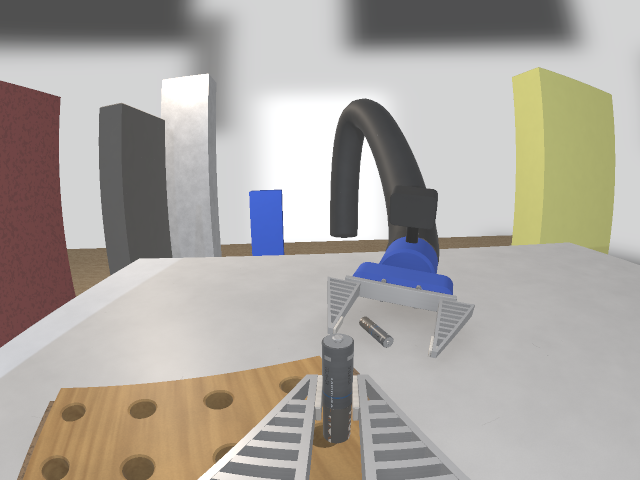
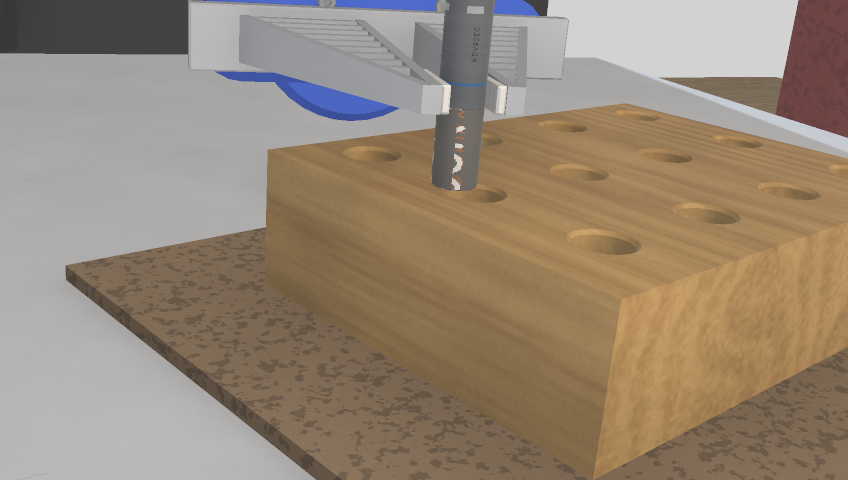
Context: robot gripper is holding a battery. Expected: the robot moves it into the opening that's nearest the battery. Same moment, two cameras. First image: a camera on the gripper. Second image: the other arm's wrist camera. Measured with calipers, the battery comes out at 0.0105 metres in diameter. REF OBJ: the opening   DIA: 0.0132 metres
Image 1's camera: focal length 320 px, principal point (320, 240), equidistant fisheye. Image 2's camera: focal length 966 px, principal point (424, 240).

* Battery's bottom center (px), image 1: (336, 434)
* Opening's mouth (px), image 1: (324, 434)
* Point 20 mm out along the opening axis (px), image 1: (324, 397)
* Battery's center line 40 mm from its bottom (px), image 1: (337, 350)
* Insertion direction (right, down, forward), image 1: [0.02, 0.98, 0.20]
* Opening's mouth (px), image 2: (474, 192)
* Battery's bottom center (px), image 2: (453, 185)
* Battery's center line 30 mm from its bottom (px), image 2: (465, 51)
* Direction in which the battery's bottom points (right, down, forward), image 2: [-0.08, 0.94, 0.34]
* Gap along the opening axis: 1.5 mm
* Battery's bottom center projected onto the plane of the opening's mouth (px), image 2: (453, 191)
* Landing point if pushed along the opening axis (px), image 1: (336, 437)
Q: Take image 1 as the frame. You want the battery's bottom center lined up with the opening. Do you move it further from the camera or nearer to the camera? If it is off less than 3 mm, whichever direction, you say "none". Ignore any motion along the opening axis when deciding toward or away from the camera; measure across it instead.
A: none
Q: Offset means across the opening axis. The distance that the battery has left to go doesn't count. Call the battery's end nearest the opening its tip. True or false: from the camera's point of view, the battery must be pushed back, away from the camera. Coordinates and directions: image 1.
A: True
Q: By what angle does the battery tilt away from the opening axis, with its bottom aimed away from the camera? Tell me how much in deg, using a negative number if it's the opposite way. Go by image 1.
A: 0.0
